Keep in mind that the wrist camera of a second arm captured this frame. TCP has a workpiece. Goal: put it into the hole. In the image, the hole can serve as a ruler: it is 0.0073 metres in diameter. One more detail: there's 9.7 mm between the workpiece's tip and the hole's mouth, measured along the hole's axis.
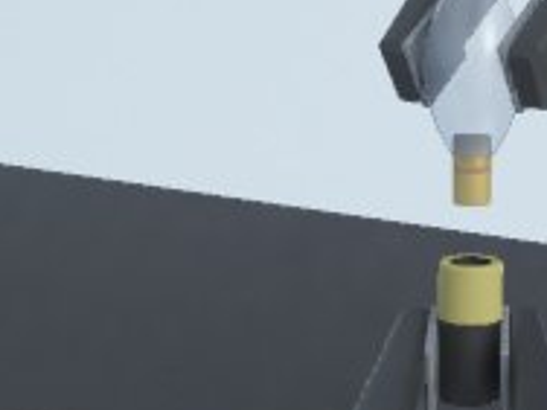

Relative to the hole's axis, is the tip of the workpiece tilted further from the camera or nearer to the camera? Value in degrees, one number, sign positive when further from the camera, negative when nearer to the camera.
0
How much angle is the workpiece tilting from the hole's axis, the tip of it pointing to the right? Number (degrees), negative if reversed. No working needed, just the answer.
0
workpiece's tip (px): (471, 203)
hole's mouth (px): (470, 261)
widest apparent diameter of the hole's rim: 44 px
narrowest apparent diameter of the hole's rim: 10 px
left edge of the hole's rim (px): (448, 260)
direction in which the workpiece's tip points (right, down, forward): [-0.02, 0.99, 0.14]
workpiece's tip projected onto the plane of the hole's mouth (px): (470, 261)
